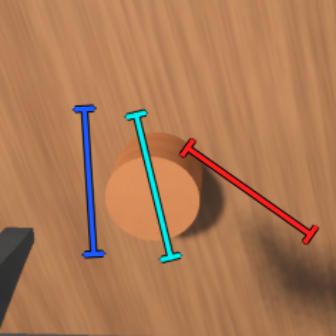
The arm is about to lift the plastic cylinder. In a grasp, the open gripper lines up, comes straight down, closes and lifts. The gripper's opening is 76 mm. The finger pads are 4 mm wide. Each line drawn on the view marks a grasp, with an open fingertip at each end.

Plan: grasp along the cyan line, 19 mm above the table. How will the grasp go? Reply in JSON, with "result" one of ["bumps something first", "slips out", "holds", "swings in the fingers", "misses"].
{"result": "holds"}
